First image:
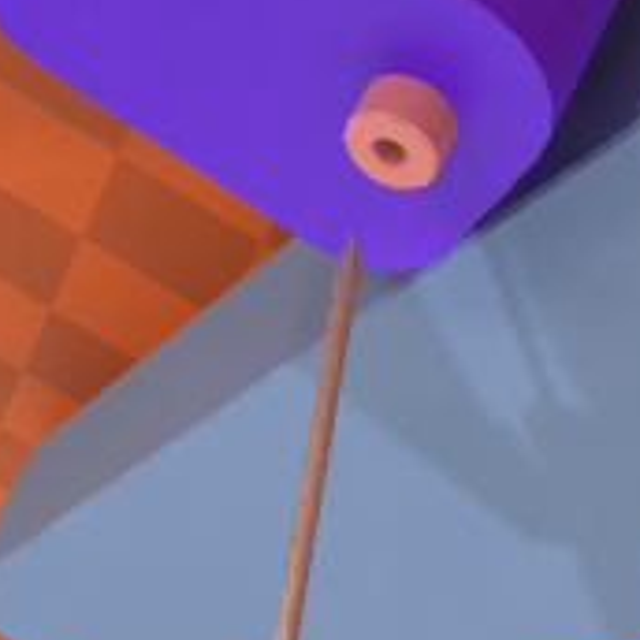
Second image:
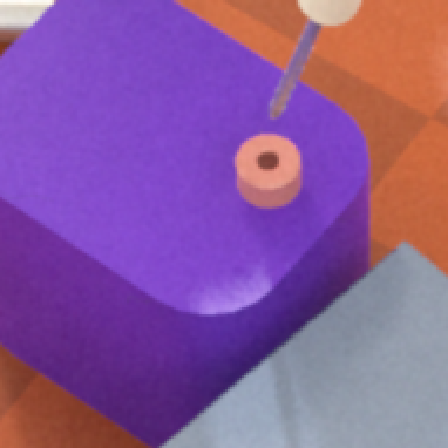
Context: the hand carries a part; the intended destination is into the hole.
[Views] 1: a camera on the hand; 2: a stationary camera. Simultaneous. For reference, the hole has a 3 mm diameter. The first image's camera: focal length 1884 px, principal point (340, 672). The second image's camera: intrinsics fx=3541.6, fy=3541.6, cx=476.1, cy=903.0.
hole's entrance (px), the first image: (389, 154)
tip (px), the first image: (354, 231)
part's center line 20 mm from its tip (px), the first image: (316, 460)
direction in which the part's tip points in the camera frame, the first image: [0.15, -0.95, 0.26]
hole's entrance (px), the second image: (268, 159)
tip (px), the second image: (272, 118)
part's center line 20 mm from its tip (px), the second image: (298, 59)
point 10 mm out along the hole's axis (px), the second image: (265, 114)
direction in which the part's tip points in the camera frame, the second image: [-0.22, 0.14, 0.96]
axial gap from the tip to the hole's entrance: 8.9 mm
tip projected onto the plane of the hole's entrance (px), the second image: (273, 158)
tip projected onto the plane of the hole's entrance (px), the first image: (396, 153)
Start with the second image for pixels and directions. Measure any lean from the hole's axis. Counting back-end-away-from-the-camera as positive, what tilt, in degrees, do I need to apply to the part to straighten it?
15 degrees
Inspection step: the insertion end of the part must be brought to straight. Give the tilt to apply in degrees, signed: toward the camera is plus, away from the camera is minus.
15°
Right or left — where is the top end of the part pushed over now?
It is pushed over to the right.
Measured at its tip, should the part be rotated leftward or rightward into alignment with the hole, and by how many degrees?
Rightward, 10°
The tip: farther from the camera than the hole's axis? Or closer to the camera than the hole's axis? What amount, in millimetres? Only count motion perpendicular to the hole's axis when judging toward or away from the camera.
0.1 mm farther
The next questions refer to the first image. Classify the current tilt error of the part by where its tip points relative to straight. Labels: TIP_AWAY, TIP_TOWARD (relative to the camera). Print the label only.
TIP_TOWARD
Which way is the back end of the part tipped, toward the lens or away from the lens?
Away from the lens
